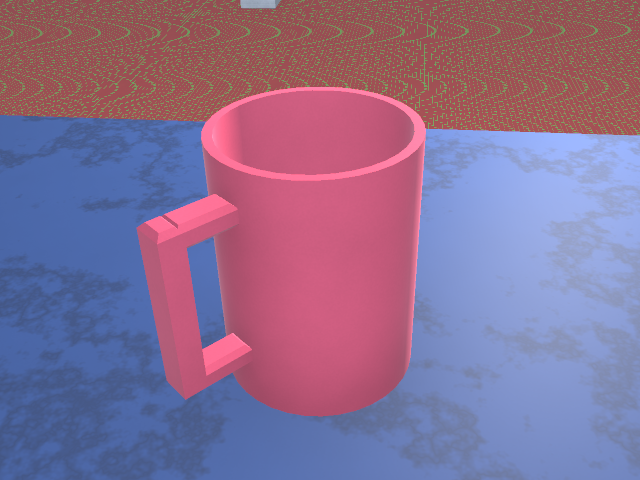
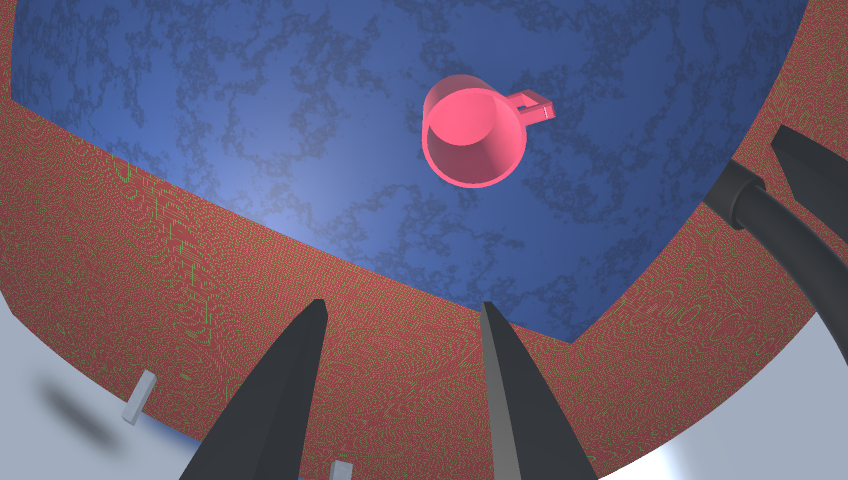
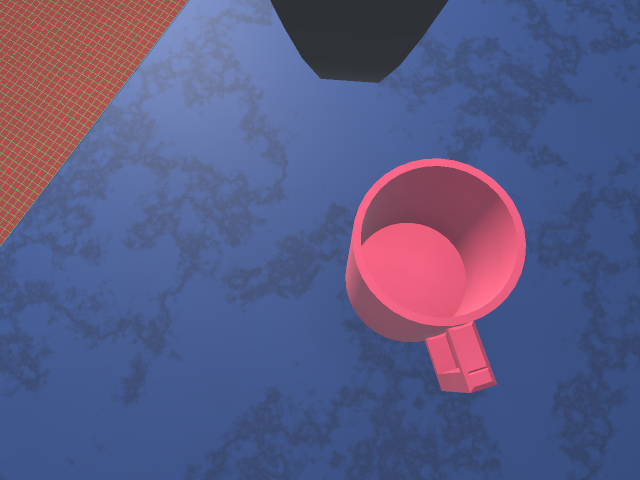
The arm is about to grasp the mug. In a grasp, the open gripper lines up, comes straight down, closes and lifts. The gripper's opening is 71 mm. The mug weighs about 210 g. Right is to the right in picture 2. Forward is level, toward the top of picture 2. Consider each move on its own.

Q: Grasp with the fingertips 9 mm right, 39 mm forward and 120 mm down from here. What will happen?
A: It's held firmly, and lifts cleanly.

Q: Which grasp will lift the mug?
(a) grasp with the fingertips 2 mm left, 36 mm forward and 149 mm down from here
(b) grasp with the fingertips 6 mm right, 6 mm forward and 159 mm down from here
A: (a)

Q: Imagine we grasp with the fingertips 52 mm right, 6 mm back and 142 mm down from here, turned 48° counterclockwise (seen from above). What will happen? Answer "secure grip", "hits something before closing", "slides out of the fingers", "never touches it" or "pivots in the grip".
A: hits something before closing

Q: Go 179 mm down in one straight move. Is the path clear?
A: No

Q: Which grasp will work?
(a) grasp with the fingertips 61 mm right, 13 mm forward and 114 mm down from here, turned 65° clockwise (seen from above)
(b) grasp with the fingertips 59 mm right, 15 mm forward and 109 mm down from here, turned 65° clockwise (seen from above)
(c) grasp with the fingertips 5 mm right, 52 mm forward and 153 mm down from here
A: (c)

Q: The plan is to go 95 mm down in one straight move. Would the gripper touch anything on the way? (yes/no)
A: no
